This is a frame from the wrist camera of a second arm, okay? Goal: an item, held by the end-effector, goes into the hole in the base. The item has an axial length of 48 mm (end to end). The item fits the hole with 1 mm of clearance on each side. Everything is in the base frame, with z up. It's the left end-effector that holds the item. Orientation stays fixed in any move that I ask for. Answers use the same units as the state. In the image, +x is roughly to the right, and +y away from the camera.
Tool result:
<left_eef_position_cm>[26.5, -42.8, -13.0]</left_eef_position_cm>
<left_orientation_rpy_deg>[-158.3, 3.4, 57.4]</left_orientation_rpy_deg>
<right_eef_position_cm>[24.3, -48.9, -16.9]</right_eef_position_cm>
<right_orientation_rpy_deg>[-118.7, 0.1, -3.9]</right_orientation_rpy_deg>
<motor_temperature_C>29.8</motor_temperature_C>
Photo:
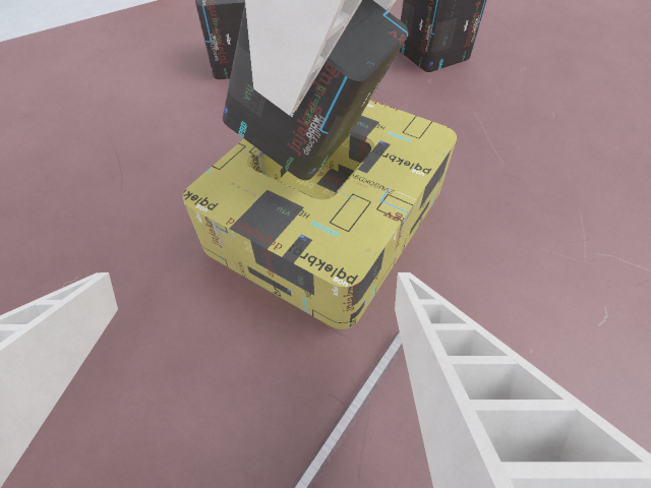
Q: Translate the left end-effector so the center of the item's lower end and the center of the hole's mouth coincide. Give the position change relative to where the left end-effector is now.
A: [0.8, 0.7, -2.0]
